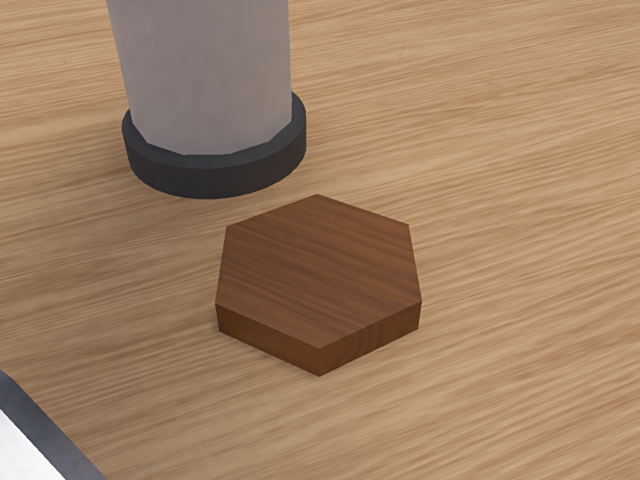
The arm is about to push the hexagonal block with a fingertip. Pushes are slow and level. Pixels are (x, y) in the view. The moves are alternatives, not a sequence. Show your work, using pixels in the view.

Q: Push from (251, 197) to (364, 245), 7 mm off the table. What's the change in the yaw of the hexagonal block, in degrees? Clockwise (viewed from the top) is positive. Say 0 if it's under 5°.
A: Center of mass: (318, 275)
Looking along the push, its line passes 26 mm left of the center of mass.
Pushing on the left turns it clockwise.
Answer: 35

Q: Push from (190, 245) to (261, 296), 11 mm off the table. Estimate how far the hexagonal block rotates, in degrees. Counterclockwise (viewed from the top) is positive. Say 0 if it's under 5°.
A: Center of mass: (318, 275)
Looking along the push, its line passes 24 mm right of the center of mass.
Pushing on the right turns it counterclockwise.
Answer: 24

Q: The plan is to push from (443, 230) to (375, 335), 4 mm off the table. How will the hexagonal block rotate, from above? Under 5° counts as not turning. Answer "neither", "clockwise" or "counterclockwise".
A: Center of mass: (318, 275)
Looking along the push, its line passes 31 mm left of the center of mass.
Pushing on the left turns it clockwise.
Answer: clockwise

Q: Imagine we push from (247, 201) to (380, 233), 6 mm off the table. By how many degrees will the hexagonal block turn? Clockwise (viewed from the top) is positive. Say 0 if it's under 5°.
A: Center of mass: (318, 275)
Looking along the push, its line passes 34 mm left of the center of mass.
Pushing on the left turns it clockwise.
Answer: 39

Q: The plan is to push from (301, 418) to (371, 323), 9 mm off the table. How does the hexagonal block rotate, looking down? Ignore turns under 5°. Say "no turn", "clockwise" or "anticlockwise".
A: Center of mass: (318, 275)
Looking along the push, its line passes 30 mm right of the center of mass.
Pushing on the right turns it counterclockwise.
Answer: anticlockwise
